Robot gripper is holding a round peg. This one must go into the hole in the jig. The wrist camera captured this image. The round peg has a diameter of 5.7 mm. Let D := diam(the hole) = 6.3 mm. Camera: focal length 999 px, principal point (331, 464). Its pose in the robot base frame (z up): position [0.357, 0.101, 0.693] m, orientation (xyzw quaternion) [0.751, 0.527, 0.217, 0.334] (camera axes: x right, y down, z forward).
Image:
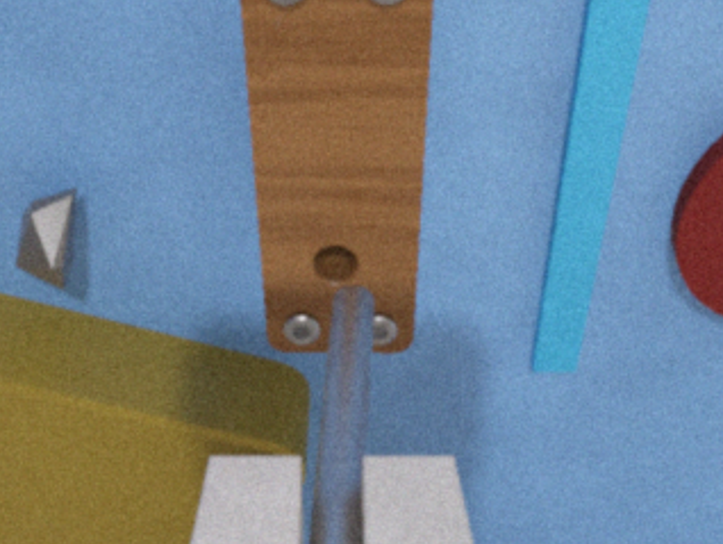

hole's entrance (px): (334, 265)
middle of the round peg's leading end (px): (353, 302)
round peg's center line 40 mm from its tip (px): (336, 531)
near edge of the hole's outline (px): (335, 247)
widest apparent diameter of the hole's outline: 43 px
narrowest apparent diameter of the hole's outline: 36 px
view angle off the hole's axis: 36 deg
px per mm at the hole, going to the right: 6.9
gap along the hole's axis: 12 mm
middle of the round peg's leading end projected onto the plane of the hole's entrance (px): (354, 251)
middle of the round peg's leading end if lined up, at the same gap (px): (332, 316)
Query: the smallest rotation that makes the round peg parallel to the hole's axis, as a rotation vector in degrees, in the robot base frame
[-2, 1, 0]
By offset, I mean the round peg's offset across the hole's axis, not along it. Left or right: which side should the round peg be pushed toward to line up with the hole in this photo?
left
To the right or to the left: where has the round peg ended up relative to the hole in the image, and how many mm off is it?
To the right, 3 mm
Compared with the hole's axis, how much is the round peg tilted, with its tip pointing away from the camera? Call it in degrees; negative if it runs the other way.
0
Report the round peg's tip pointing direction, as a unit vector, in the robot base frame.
[0.01, 0.03, -1.00]
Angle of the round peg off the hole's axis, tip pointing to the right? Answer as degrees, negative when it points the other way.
+2
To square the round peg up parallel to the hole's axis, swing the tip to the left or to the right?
left
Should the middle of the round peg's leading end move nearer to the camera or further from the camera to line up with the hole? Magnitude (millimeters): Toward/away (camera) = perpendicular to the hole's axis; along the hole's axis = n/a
further, 3 mm
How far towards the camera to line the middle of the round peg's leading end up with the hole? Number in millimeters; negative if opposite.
-3
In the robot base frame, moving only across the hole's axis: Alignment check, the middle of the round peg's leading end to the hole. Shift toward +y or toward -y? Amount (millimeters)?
-y, 4 mm
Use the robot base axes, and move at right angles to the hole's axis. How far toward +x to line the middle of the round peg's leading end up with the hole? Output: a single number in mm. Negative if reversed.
+1
